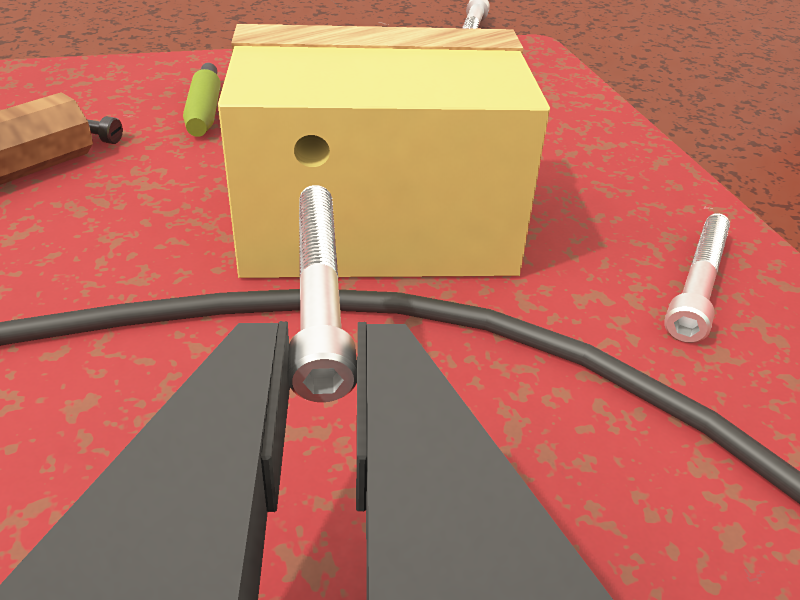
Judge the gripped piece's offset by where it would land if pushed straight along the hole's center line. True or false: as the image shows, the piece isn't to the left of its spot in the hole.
True

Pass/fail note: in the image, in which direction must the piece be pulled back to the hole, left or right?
Left

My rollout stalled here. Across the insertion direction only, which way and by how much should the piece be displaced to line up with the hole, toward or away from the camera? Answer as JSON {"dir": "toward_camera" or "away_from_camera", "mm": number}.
{"dir": "away_from_camera", "mm": 1.5}

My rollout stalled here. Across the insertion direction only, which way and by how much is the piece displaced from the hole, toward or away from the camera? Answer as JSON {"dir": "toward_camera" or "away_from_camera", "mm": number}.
{"dir": "toward_camera", "mm": 1.5}

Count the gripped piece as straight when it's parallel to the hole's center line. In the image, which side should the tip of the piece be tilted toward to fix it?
Right

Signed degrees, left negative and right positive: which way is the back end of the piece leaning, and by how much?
+2°
